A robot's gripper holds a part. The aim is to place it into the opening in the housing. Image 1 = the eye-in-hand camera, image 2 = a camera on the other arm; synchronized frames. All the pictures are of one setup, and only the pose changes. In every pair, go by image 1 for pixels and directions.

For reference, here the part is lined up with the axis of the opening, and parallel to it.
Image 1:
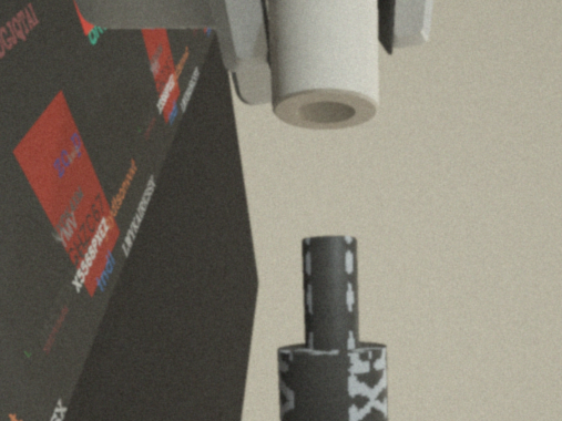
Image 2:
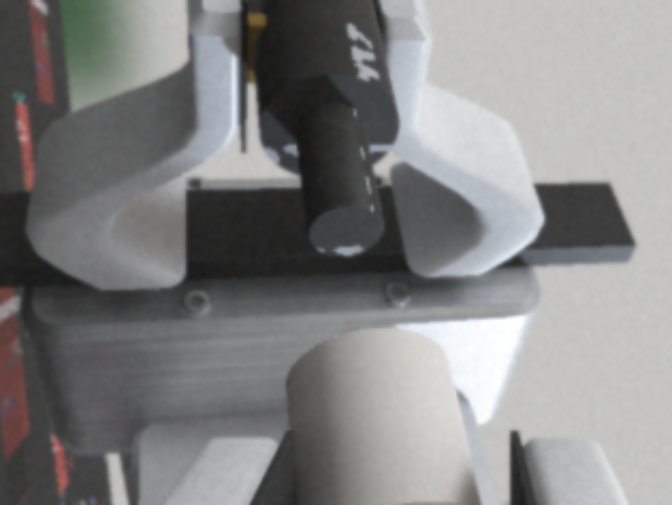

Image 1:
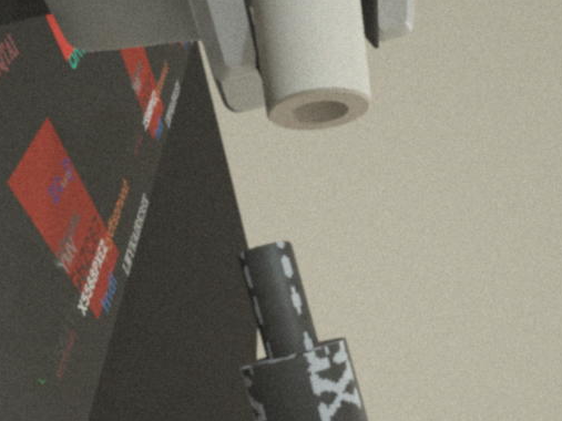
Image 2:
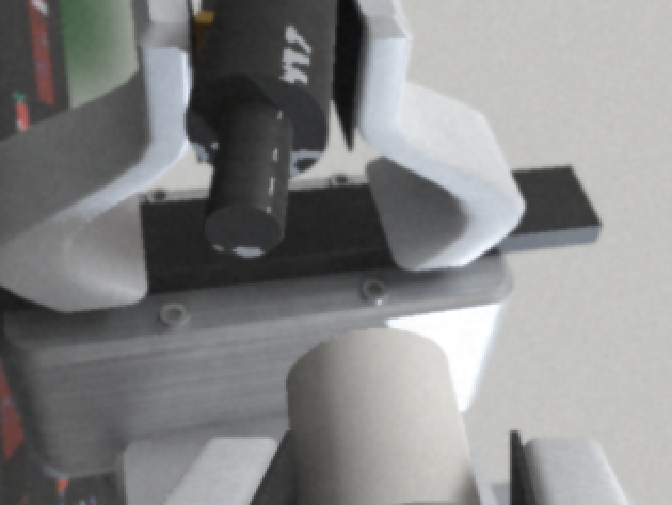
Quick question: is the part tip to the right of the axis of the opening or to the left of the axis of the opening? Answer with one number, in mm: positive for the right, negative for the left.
-11
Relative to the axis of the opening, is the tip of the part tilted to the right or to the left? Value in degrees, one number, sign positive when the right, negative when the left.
-8
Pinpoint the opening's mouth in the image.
(319, 112)
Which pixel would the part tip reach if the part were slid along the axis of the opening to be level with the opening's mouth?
(246, 122)

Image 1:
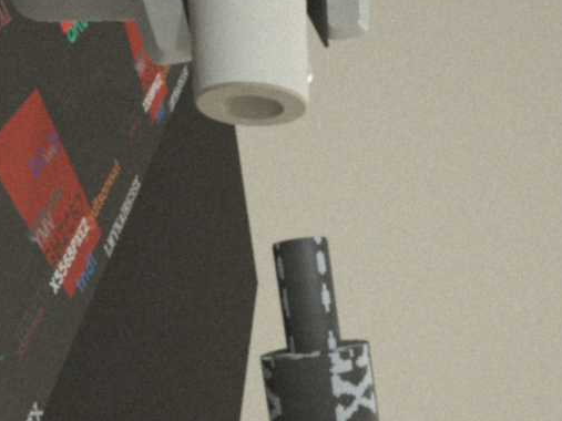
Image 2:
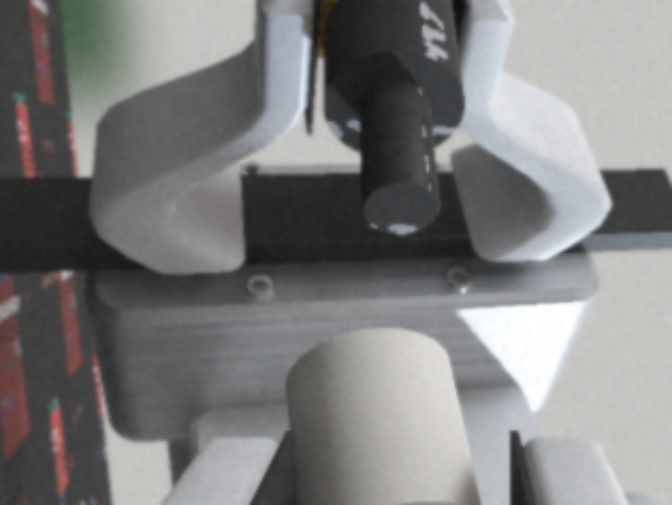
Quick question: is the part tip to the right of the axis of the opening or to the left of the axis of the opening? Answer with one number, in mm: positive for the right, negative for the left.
+6
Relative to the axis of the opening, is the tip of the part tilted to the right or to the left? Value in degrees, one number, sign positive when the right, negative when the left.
-6
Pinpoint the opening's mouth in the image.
(252, 108)
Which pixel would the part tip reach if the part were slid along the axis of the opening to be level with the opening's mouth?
(295, 116)

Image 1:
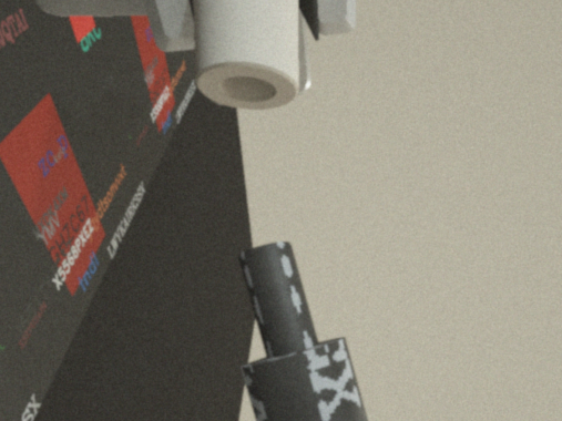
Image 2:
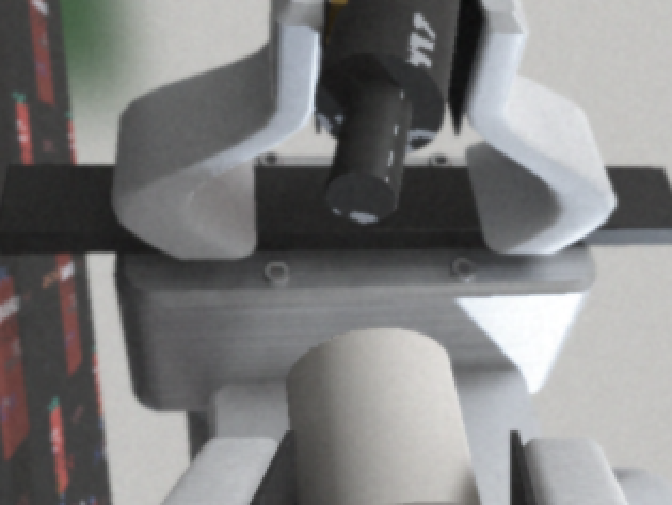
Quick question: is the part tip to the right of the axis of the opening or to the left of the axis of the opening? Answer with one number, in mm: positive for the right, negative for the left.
+2
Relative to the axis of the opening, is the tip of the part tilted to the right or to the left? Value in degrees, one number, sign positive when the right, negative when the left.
-15
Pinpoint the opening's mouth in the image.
(247, 89)
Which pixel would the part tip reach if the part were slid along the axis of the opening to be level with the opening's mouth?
(262, 85)

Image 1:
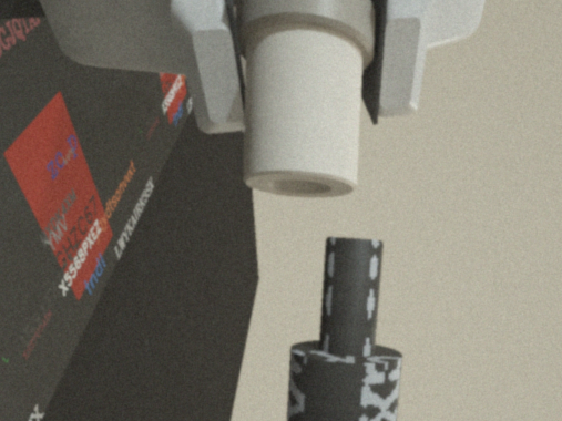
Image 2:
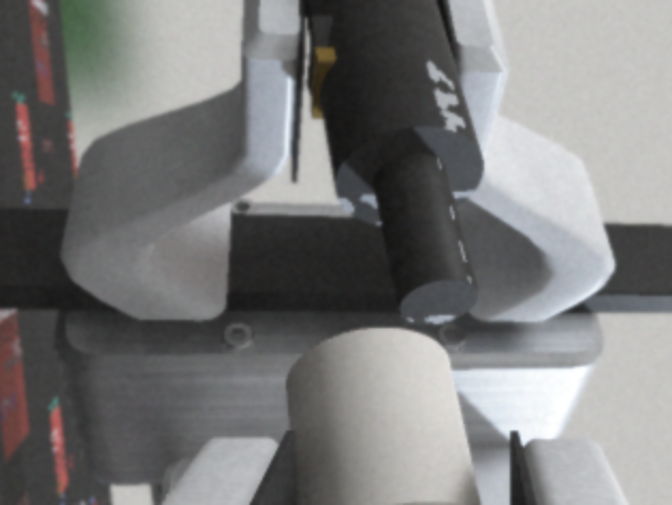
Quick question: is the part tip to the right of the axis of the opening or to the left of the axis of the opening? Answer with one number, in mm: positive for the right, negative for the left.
+8
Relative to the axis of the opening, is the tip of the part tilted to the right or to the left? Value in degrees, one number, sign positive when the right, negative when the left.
+1
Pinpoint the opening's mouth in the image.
(300, 187)
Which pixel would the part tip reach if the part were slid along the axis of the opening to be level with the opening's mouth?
(356, 192)

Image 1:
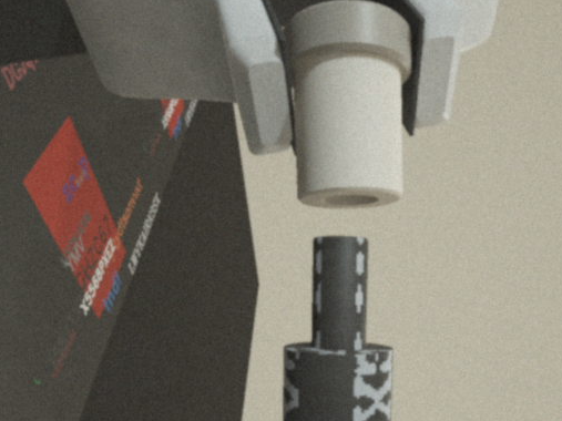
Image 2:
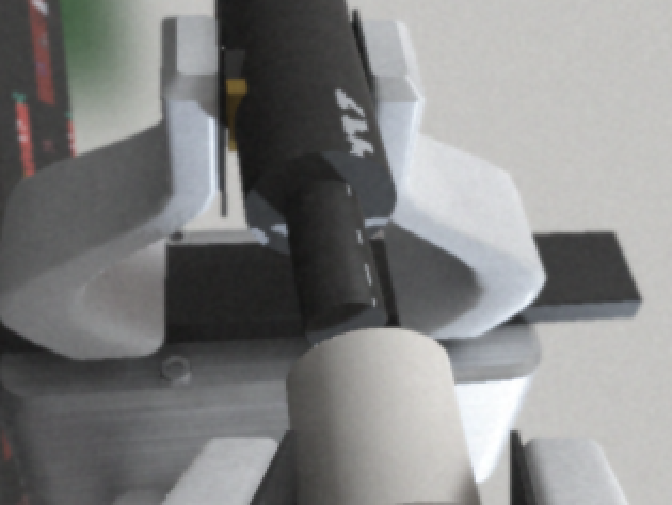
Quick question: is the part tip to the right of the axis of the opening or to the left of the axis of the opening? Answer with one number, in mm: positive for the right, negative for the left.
-2
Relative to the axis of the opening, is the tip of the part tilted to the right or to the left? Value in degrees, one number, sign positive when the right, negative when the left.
+3
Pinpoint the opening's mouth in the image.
(349, 200)
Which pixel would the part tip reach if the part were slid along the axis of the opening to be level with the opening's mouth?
(339, 200)
